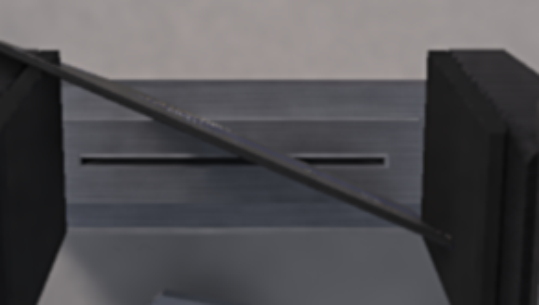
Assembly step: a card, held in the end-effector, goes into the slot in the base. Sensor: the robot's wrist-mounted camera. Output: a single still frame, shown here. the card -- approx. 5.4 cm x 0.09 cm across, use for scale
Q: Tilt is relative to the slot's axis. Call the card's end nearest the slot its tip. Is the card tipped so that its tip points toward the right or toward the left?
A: Its tip points toward the right.

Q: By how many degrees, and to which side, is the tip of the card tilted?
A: 5° to the right

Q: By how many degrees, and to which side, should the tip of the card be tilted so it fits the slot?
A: 5° to the left

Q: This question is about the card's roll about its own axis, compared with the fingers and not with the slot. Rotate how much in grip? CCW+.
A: +23°

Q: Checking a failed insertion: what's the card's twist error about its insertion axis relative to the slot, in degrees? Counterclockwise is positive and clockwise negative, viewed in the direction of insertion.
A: -23°

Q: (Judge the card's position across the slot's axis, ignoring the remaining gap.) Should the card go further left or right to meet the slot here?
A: left

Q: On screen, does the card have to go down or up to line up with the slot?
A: Down

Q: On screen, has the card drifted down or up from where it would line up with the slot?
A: Up

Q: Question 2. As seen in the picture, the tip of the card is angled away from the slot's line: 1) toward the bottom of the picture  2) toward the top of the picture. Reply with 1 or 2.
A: 1

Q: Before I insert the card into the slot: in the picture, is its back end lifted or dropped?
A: Lifted

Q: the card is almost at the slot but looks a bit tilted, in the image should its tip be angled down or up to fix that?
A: its tip should be angled up.
